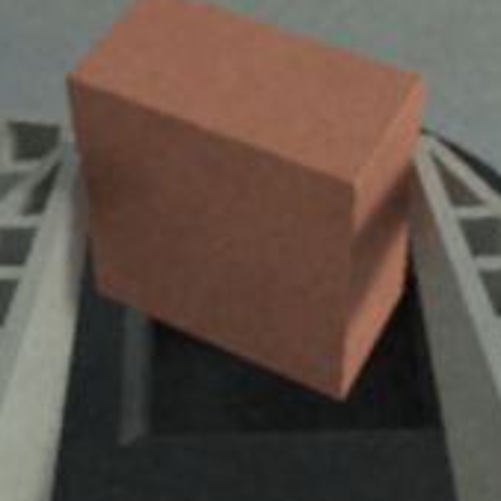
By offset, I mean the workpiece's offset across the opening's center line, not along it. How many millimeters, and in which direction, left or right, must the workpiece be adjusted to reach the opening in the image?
4 mm, right

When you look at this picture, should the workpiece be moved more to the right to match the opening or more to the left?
right

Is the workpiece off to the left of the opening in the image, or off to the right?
It's off to the left.

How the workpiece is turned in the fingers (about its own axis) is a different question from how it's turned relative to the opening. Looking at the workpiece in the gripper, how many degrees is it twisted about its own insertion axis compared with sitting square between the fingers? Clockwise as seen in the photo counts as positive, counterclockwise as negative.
29°

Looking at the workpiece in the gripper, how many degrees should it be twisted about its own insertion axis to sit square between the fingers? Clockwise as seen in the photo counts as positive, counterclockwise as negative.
-29°

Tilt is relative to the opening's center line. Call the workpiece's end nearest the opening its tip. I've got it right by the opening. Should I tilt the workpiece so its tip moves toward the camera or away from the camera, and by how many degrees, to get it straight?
Tip away from the camera, 9°

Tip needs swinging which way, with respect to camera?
Away from the camera.

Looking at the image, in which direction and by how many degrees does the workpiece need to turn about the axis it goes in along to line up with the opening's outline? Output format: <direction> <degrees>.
counterclockwise 29
